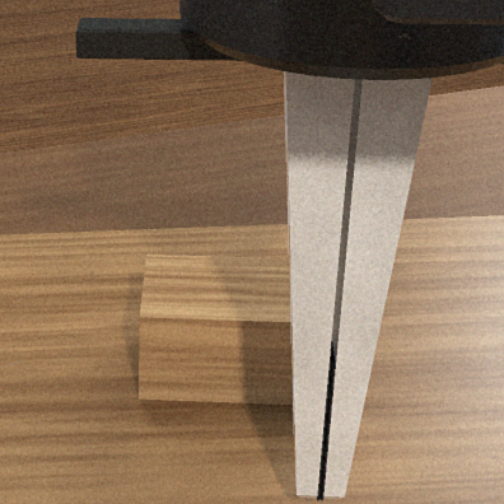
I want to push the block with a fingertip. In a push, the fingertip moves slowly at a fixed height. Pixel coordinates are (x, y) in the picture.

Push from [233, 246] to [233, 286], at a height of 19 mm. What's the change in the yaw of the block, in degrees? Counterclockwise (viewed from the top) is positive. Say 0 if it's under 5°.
0
